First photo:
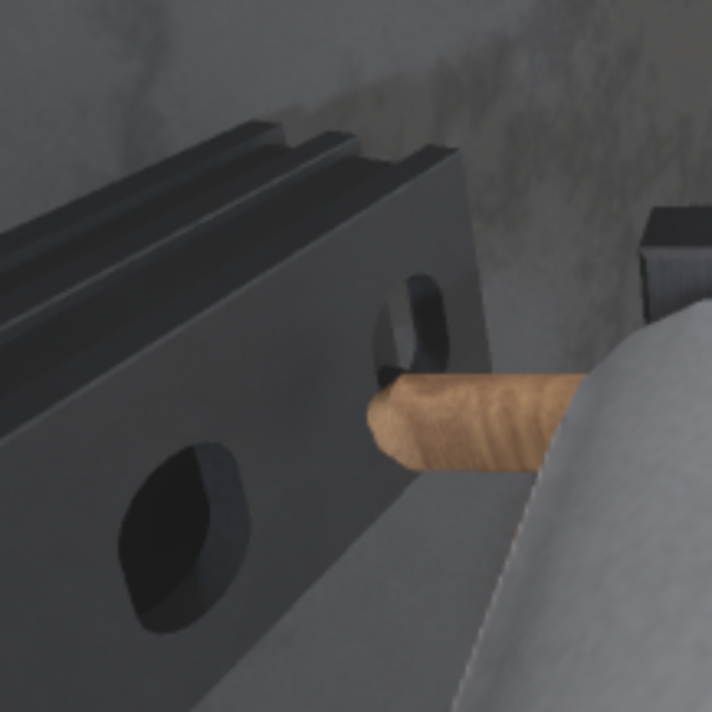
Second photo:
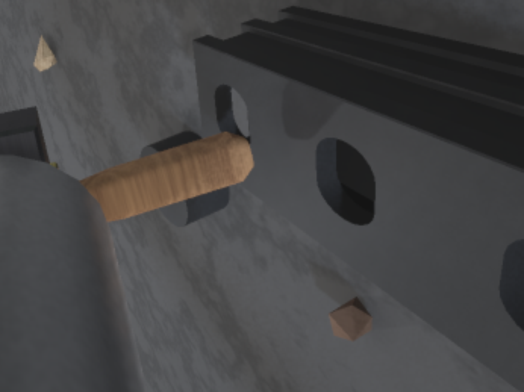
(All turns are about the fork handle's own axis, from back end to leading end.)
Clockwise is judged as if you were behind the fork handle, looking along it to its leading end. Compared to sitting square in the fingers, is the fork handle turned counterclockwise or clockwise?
counterclockwise
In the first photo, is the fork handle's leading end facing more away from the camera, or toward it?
away
